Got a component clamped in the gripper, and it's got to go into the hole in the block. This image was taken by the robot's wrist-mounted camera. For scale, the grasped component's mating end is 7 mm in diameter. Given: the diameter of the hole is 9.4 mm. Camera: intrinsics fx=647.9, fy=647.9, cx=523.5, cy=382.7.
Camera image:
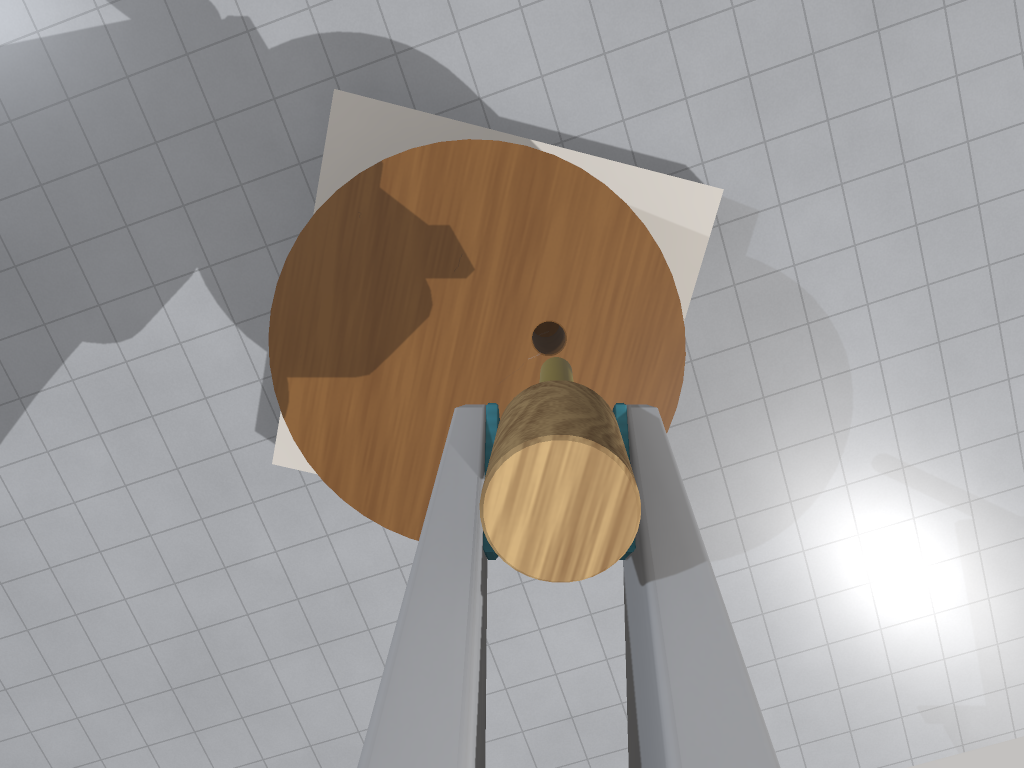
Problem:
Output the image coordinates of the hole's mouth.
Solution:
[548, 338]

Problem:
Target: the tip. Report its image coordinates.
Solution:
[556, 372]

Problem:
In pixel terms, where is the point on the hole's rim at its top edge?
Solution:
[549, 321]

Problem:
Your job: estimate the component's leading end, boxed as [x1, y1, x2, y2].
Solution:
[540, 357, 572, 387]

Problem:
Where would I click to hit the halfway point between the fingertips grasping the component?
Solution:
[555, 412]

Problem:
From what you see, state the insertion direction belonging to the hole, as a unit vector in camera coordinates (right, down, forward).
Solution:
[0.00, -0.22, 0.97]

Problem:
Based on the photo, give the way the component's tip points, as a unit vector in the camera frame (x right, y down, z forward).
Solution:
[0.04, -0.25, 0.97]

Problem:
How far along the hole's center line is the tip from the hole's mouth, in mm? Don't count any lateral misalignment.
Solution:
Unclear when looking along the axis: probably 34 to 53 mm. A side view would help.

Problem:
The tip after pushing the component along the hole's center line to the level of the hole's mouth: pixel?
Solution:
[549, 343]

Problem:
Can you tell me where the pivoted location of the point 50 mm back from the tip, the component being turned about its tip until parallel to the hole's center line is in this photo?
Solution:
[573, 443]

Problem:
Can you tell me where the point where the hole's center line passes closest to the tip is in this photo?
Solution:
[555, 366]

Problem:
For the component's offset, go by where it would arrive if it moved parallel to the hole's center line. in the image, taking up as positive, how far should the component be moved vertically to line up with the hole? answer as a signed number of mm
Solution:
+1 mm

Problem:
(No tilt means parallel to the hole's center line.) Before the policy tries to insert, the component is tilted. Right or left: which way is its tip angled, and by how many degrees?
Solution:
Right, 2.4 degrees

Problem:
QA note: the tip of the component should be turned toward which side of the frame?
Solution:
Left

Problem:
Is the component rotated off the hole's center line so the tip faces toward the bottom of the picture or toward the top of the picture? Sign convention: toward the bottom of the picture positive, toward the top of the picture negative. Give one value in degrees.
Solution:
-1.7

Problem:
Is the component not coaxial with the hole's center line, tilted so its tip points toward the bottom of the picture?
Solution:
no

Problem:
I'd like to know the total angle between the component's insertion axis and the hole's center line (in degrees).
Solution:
2.9 deg

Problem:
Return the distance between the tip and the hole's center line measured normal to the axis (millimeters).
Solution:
1 mm
